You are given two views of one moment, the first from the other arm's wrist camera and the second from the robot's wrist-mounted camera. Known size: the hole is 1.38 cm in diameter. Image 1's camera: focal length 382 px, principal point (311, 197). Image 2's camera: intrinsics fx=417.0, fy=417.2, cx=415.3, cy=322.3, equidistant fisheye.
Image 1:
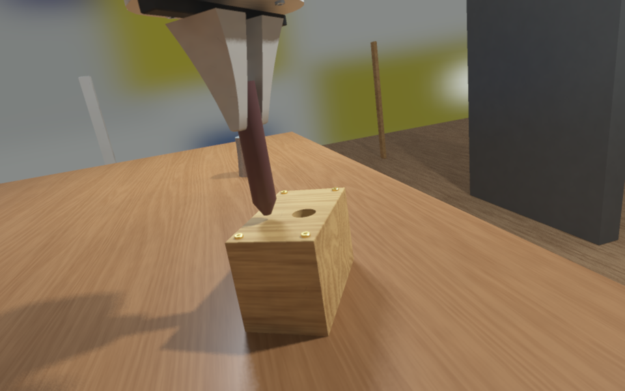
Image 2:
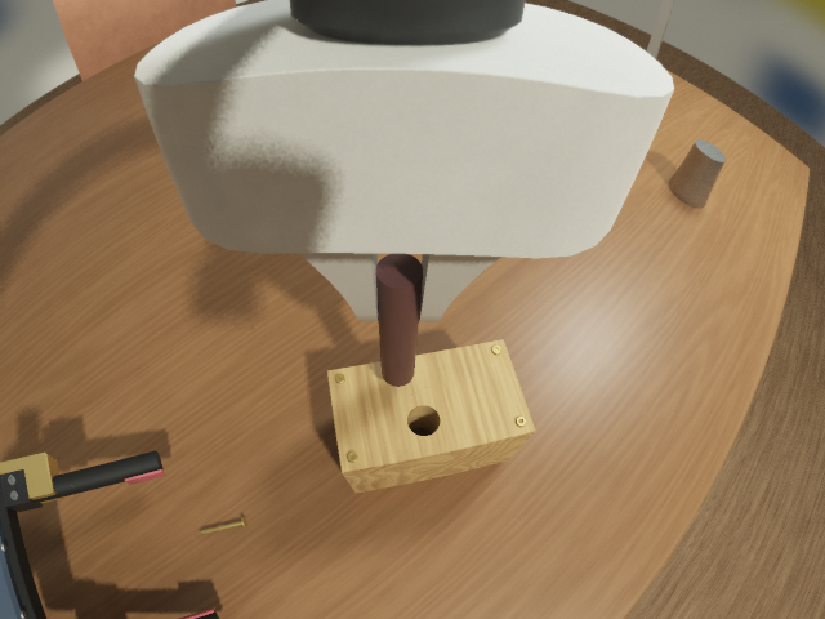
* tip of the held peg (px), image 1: (267, 214)
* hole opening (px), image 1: (303, 213)
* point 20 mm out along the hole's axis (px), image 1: (298, 179)
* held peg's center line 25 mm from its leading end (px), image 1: (258, 171)
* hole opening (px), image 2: (423, 420)
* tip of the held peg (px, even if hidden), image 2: (397, 380)
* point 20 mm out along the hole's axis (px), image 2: (426, 403)
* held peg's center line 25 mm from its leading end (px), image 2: (398, 351)
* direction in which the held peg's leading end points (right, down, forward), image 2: [-0.04, 0.55, 0.83]
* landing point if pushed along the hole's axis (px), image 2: (397, 383)
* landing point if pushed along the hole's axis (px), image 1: (268, 219)
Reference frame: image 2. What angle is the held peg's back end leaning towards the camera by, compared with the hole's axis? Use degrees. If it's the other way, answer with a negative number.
-1
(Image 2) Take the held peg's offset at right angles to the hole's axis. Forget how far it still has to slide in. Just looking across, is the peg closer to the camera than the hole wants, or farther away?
farther away
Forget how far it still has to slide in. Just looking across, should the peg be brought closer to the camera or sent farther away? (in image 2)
closer
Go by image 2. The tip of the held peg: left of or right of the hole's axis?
left
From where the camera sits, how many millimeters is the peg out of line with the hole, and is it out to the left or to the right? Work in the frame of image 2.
11.7 mm, to the left
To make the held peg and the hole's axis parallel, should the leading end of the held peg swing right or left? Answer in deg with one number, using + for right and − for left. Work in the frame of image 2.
+1
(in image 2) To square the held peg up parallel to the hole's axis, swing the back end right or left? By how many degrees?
1 degree left
